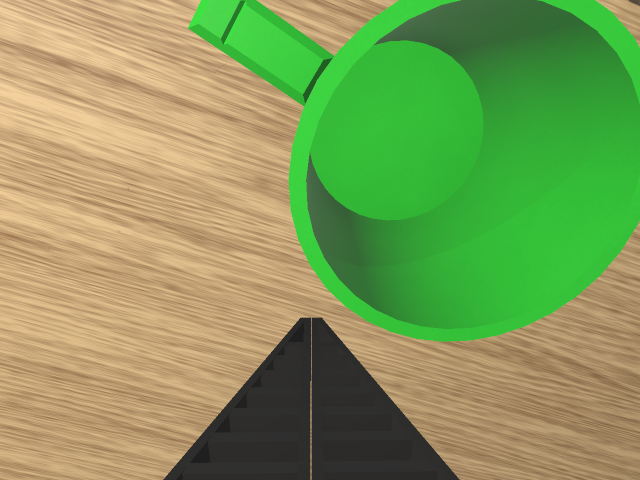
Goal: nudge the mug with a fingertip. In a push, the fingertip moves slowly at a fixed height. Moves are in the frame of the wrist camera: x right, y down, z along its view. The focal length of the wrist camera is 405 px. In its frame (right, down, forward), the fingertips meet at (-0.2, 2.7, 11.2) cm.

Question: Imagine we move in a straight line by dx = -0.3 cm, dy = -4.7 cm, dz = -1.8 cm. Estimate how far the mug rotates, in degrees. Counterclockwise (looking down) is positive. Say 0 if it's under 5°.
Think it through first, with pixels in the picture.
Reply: The push goes from (311, 338) to (296, 154).
In the picture, it goes mostly up.
The center of mass is at (400, 139). Projected to the push's height, it's at (428, 157).
The push's line passes left of the center of mass.
Pushing up, left of the center of mass, turns it clockwise.
Answer: -24

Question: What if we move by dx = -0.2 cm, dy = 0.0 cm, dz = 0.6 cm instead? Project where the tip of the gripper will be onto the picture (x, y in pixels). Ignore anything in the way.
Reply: (303, 333)

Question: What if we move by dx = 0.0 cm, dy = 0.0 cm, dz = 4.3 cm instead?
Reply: (313, 310)

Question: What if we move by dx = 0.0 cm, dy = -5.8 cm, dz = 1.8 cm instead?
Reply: (312, 144)

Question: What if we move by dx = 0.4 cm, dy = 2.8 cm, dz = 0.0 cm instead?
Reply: (325, 440)

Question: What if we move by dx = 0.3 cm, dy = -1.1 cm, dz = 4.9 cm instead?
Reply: (321, 280)

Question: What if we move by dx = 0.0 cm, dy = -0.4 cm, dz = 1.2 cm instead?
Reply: (312, 317)
